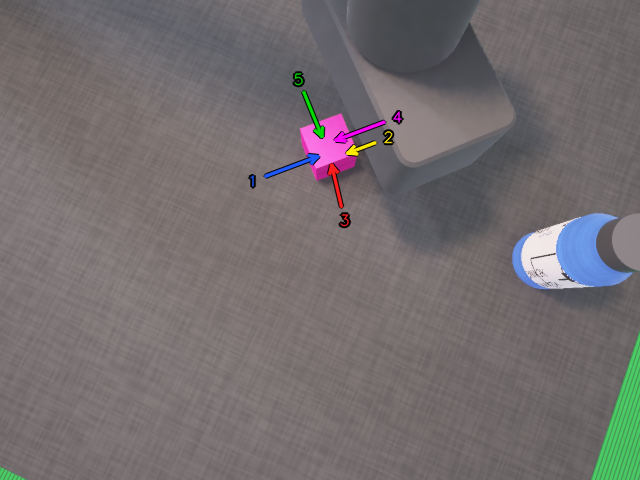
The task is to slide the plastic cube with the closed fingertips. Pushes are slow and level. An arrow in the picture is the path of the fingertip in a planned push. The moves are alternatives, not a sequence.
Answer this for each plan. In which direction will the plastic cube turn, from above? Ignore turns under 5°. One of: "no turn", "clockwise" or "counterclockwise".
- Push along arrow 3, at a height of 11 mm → no turn
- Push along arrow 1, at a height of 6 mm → no turn
